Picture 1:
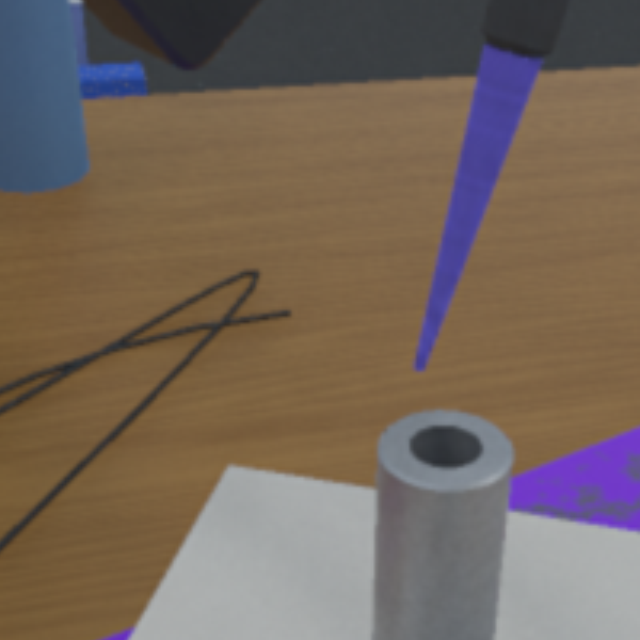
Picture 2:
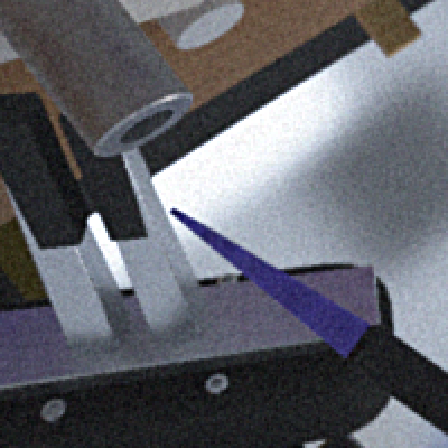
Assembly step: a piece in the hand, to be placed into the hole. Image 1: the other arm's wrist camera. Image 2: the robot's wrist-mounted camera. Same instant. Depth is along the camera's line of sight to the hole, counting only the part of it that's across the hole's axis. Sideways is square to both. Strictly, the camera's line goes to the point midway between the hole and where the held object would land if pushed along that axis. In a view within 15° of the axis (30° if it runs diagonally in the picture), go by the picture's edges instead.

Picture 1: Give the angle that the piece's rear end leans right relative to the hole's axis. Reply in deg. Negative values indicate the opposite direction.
13
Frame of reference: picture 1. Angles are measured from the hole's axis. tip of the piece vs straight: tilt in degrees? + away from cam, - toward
-11°
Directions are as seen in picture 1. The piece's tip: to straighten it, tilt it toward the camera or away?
Away, by 11°.
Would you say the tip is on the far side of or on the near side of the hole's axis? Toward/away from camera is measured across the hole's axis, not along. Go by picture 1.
near side
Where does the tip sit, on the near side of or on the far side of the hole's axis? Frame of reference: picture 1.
near side
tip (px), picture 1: (418, 369)
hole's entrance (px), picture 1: (445, 446)
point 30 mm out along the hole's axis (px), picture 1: (464, 167)
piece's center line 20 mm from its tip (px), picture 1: (479, 165)
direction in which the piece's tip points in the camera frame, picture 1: [-0.27, 0.89, 0.37]
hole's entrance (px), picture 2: (147, 126)
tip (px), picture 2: (171, 209)
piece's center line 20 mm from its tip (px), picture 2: (295, 296)
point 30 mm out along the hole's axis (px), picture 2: (285, 305)
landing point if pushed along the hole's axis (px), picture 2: (121, 145)
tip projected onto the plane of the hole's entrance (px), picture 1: (414, 460)
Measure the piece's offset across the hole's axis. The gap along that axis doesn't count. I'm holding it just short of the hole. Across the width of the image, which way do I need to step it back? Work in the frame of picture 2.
To the right.
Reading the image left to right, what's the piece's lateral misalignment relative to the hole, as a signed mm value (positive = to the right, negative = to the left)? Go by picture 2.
-3.8 mm
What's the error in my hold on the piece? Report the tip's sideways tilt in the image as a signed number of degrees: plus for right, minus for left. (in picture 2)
-16°
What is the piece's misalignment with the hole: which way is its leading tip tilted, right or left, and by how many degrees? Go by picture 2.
Left, 16 degrees
